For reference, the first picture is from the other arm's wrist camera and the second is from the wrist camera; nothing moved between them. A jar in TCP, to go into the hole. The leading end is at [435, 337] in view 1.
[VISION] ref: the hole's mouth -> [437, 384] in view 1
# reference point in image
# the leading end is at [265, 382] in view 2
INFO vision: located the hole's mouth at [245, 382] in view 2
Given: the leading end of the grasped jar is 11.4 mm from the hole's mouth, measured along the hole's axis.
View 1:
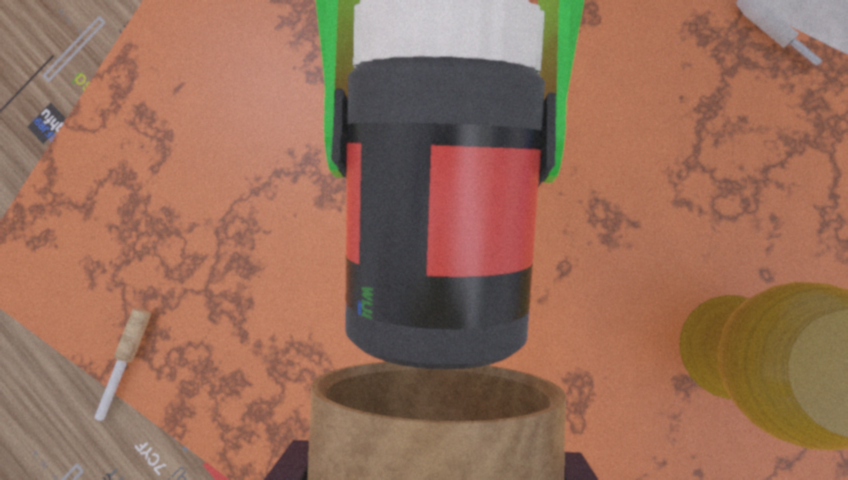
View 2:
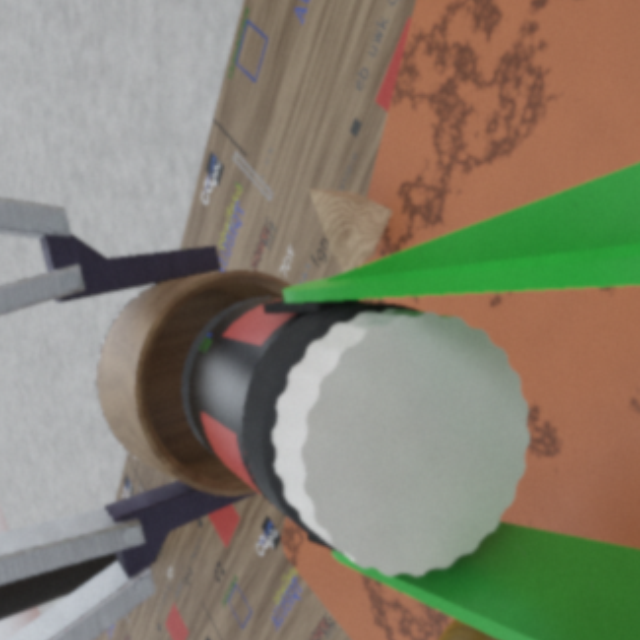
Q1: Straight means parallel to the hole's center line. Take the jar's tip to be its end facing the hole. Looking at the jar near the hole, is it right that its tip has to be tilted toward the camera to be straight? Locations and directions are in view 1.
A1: Yes

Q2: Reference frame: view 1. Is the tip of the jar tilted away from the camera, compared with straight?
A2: Yes

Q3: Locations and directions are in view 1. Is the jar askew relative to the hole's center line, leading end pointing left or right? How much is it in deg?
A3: 0°

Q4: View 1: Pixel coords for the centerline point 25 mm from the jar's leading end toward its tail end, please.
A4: [439, 235]

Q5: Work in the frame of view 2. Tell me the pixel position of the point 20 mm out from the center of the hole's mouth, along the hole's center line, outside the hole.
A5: [284, 388]

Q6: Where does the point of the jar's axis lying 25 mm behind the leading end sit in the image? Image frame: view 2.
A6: [303, 397]

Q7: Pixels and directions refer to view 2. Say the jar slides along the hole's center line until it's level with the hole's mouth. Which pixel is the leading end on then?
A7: [244, 379]

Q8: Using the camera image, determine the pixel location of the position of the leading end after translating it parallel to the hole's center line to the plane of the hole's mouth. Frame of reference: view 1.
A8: [434, 384]
